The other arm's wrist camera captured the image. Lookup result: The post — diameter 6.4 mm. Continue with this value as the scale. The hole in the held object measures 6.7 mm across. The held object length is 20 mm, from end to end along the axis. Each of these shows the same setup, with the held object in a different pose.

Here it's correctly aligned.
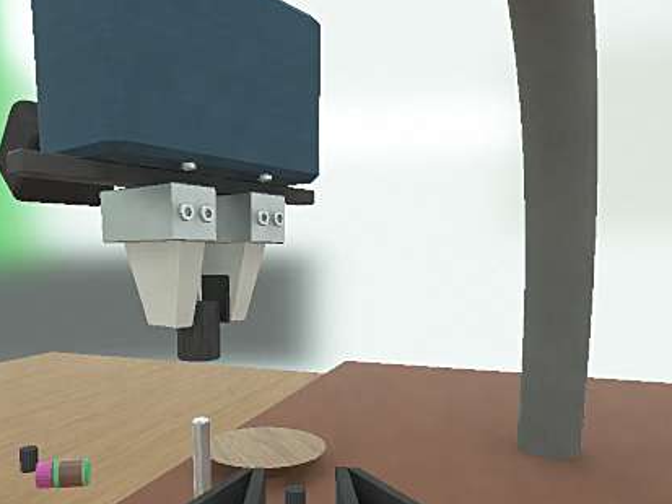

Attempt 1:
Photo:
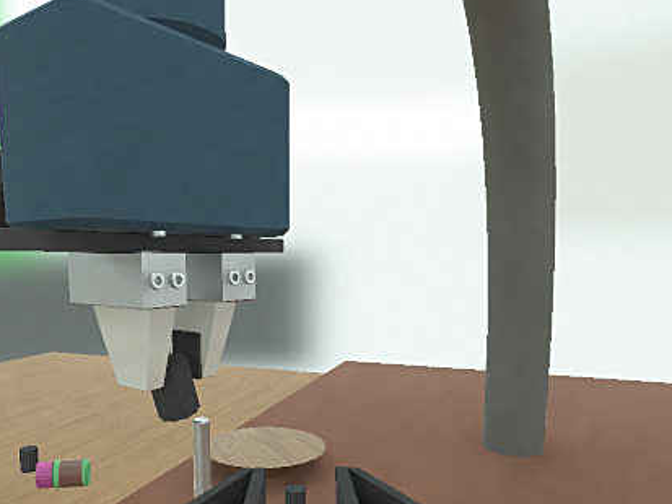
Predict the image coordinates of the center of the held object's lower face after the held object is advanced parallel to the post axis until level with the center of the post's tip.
[179, 419]

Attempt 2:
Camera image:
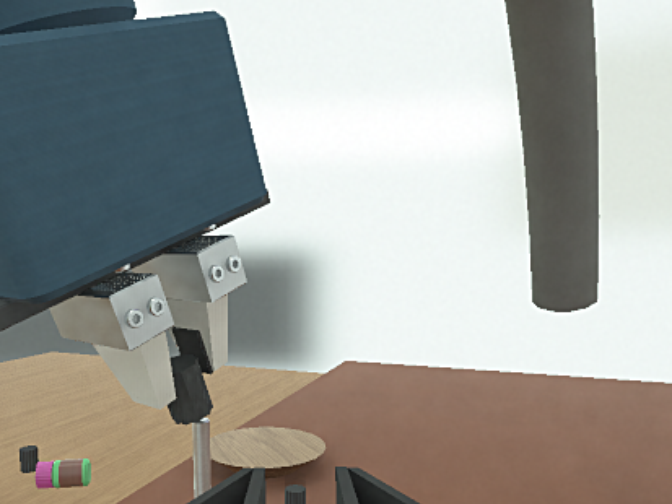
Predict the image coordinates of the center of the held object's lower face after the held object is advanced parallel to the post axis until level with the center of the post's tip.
[193, 421]

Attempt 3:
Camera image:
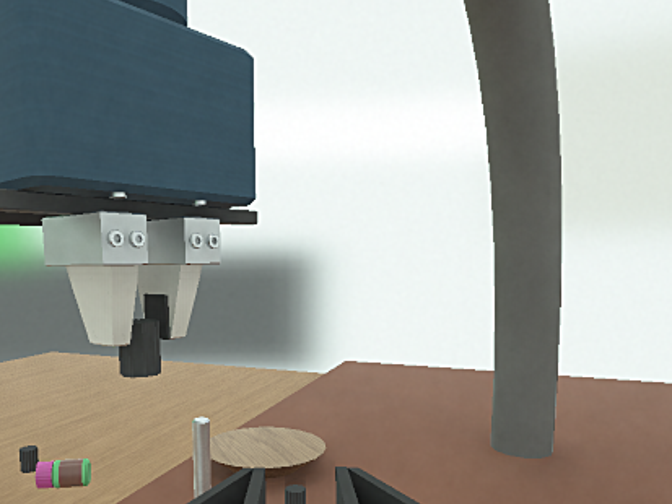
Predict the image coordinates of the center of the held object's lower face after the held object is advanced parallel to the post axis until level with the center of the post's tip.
[142, 412]

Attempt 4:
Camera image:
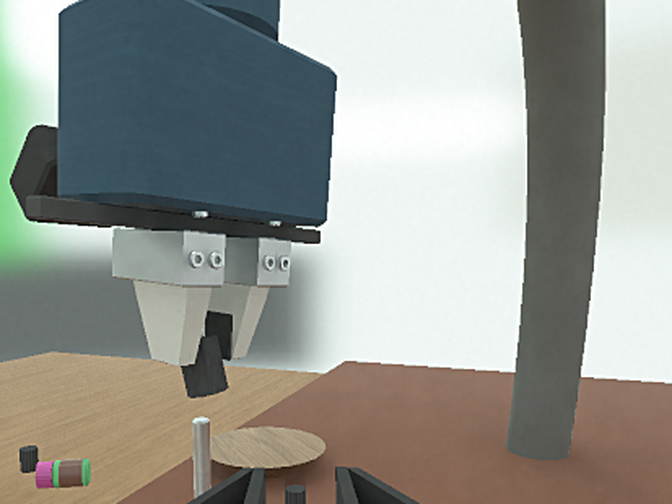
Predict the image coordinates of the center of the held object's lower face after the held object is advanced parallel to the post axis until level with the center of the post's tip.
[208, 417]

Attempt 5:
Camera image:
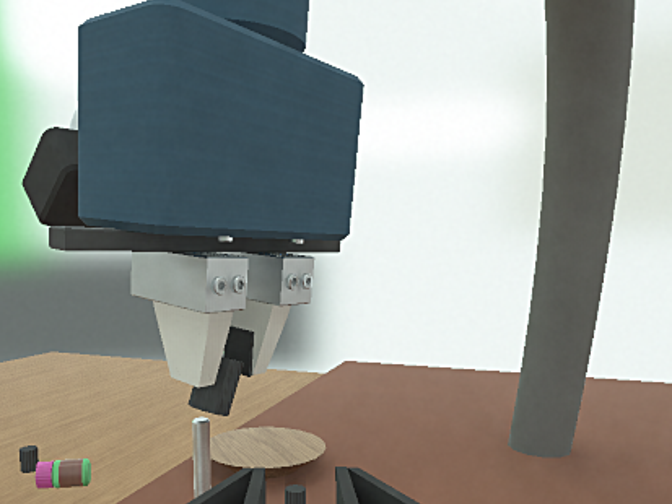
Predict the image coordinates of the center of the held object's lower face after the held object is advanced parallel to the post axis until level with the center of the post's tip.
[208, 420]

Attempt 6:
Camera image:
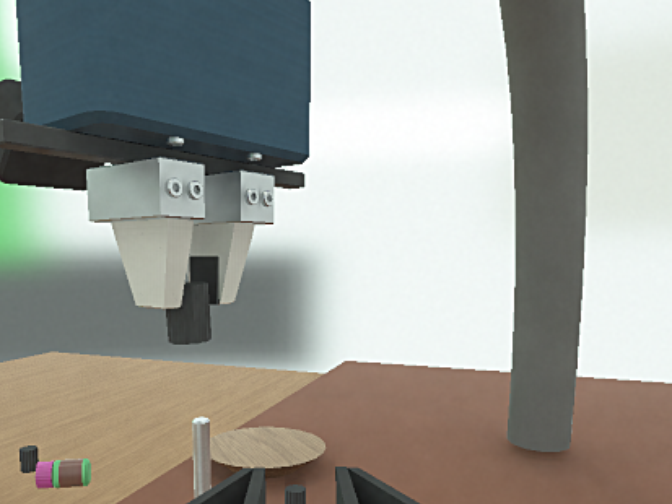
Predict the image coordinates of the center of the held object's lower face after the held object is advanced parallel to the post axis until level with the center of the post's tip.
[192, 420]

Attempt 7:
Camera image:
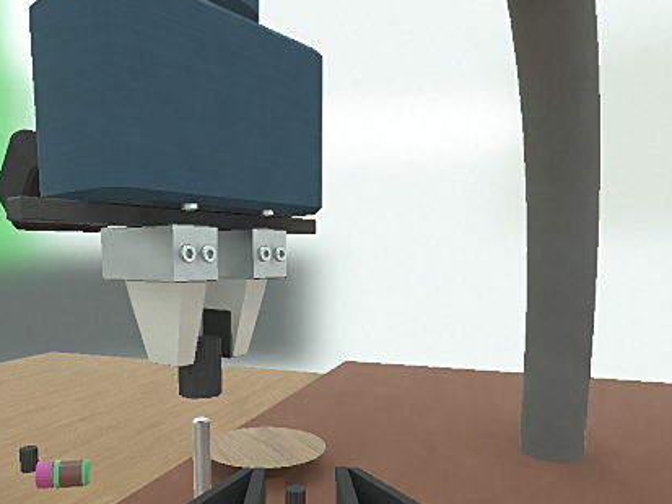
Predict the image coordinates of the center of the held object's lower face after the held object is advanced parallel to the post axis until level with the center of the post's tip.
[201, 422]
